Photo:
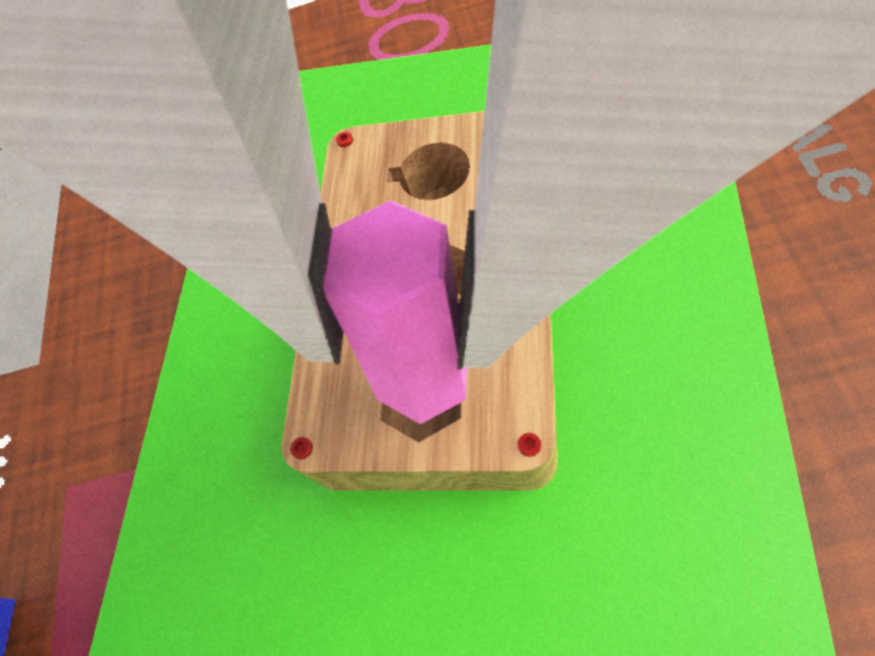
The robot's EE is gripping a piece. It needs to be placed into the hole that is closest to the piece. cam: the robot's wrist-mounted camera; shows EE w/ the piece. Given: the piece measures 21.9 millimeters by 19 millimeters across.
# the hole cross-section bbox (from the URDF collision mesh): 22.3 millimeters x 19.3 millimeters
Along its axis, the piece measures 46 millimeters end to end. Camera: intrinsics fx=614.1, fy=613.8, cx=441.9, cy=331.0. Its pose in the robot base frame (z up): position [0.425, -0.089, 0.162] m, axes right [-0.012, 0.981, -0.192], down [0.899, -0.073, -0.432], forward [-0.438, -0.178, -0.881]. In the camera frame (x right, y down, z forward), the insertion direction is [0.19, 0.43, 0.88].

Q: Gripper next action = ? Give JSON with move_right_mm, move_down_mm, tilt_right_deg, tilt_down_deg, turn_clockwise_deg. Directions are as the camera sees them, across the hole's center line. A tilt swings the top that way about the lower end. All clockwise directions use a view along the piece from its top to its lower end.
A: {"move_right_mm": -3.1, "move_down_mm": -0.1, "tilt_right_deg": -5, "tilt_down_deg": 3, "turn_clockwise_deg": 1}
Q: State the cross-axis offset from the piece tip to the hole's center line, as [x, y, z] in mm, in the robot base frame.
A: [0.0, -3.1, 0.0]
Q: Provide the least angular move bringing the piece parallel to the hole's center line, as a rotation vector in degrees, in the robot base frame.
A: [5, 3, 0]
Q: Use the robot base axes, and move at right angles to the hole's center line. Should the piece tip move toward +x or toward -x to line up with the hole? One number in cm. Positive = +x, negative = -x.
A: 0.0
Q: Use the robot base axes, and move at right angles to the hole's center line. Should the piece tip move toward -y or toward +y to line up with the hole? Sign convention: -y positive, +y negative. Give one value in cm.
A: +0.3
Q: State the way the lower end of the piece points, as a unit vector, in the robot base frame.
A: [0.06, -0.09, -0.99]
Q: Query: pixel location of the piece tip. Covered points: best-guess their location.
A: [423, 378]
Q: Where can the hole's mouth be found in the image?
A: [421, 396]
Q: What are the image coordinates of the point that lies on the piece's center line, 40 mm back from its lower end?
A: [390, 274]
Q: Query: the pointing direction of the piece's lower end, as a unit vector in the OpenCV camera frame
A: [0.11, 0.49, 0.87]
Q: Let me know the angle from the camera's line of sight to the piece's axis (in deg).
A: 26°
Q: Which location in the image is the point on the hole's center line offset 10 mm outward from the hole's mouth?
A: [411, 381]
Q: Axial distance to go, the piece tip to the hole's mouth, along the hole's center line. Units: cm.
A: 1.2 cm
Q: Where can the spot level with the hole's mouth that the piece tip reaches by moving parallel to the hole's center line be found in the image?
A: [434, 396]
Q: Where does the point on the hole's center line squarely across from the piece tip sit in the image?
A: [409, 378]
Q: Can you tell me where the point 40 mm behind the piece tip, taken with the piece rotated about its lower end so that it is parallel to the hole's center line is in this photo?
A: [369, 287]
